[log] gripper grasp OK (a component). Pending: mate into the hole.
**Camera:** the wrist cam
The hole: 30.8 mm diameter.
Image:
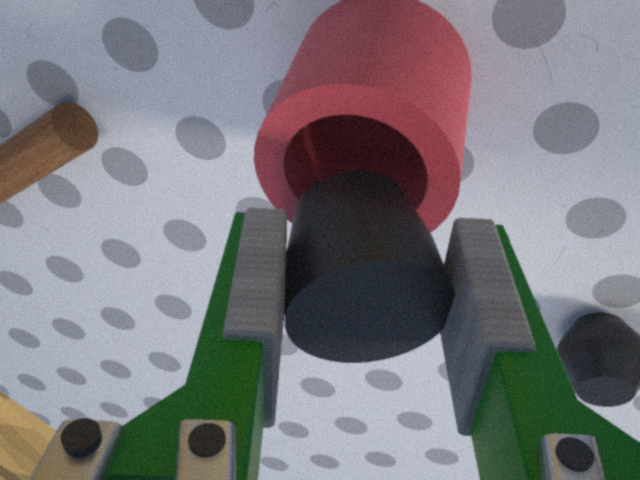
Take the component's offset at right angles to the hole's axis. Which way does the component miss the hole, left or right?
right

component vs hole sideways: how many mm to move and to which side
1.4 mm, left

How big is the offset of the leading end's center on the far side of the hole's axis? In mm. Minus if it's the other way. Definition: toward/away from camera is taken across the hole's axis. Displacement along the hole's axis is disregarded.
5.7

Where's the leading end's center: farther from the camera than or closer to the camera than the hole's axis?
farther

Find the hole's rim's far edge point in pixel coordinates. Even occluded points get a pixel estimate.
(340, 226)

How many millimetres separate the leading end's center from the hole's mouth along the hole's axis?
5.1 mm

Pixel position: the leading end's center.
(350, 213)

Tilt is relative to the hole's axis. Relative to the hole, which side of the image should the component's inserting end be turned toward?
Right

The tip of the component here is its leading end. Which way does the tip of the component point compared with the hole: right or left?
Left

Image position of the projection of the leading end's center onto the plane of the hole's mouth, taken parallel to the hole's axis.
(355, 197)

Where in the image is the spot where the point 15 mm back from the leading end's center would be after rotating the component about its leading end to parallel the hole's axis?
(336, 264)

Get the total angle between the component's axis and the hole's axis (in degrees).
19
